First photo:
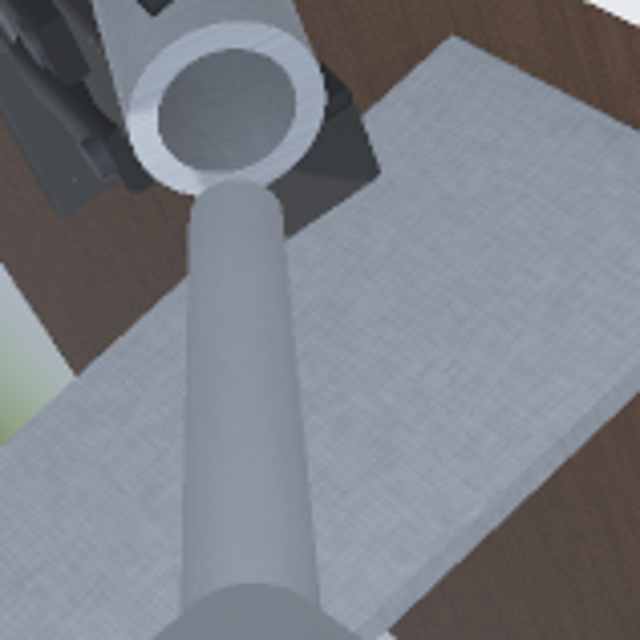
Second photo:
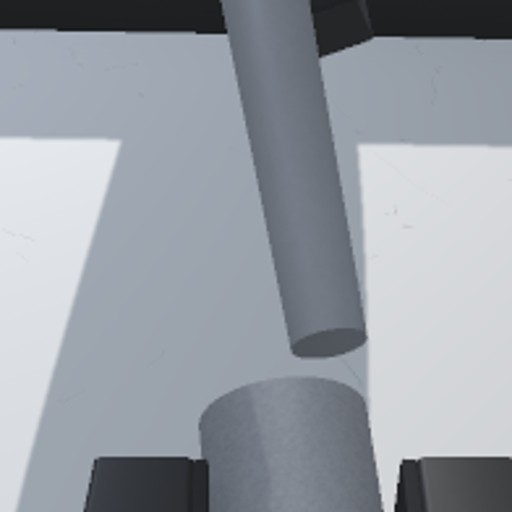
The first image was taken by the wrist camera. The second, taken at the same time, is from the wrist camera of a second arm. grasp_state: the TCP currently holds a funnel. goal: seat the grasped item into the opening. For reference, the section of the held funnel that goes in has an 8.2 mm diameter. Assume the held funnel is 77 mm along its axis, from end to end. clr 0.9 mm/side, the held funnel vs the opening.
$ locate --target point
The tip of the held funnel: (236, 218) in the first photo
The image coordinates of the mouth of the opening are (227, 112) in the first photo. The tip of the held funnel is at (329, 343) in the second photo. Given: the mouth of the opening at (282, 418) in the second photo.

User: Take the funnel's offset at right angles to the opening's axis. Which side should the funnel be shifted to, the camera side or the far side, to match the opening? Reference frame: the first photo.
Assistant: The camera side, 5 mm.
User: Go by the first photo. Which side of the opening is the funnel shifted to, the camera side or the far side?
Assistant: The far side, 5 mm.
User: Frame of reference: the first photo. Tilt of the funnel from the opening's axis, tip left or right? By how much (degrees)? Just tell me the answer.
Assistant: 9 deg right
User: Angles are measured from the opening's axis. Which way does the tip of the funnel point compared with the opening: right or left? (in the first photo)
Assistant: Right
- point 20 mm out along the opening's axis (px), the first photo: (285, 284)
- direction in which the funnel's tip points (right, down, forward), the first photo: [0.01, -0.74, 0.67]
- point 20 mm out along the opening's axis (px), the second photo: (258, 224)
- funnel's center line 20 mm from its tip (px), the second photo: (290, 137)
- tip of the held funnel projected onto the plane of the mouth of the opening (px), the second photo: (338, 402)
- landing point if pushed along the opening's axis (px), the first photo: (221, 172)
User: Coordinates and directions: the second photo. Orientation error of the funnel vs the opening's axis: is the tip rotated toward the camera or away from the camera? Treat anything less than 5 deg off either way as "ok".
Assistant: away
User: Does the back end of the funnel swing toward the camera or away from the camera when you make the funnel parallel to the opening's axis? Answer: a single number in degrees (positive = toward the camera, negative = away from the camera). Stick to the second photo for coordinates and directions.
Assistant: -9
